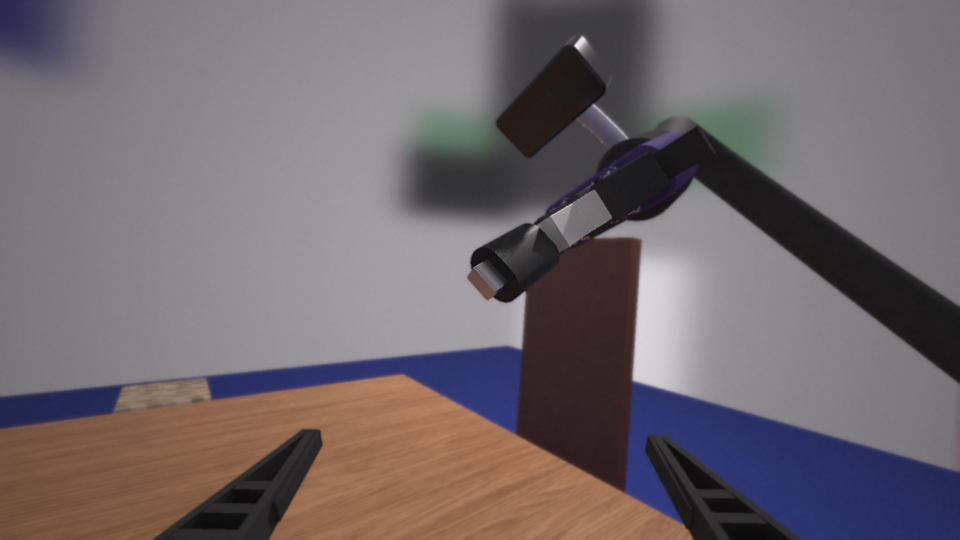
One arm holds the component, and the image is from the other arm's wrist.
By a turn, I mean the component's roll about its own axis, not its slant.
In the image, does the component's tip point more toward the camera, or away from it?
toward
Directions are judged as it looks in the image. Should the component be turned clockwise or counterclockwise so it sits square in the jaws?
clockwise
